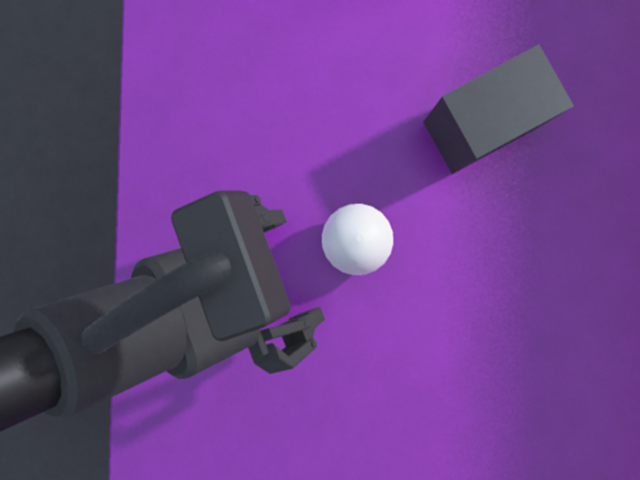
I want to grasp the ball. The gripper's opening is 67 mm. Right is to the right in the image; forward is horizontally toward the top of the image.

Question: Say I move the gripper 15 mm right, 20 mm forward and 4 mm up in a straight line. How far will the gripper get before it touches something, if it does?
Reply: All the way
